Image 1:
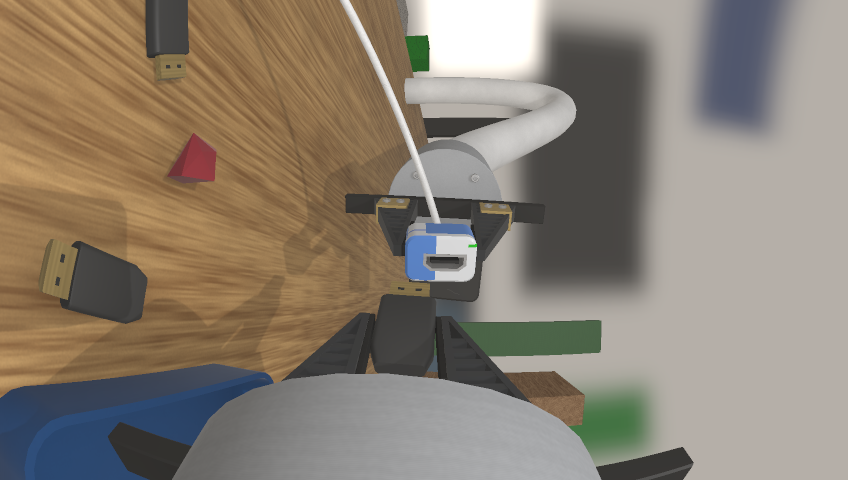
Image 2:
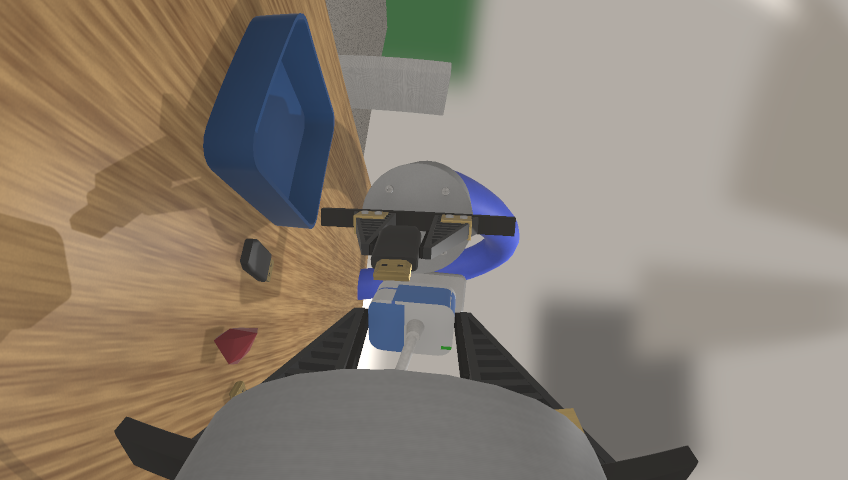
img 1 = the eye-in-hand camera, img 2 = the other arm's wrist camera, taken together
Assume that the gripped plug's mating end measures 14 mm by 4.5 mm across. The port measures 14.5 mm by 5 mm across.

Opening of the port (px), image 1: [444, 262]
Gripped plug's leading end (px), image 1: [410, 286]
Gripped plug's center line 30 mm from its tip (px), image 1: [402, 347]
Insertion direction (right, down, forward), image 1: [-0.01, -0.36, 0.93]
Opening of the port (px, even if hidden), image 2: [421, 303]
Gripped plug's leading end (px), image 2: [391, 276]
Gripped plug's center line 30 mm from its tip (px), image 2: [399, 239]
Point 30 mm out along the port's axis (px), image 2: [428, 271]
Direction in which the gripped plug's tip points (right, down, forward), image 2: [-0.05, 0.47, -0.88]
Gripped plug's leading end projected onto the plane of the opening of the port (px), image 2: [385, 287]
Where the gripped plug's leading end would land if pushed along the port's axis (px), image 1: [411, 274]
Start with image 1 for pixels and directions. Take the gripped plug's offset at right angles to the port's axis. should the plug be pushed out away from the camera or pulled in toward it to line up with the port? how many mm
pulled in toward the camera, 4.4 mm
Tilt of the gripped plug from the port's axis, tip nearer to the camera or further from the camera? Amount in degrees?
Nearer, 10.1°
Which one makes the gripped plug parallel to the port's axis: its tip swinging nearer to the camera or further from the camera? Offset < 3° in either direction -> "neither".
Further
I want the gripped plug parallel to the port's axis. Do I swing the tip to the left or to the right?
Left
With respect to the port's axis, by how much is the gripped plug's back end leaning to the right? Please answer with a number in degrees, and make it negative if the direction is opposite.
-3.9
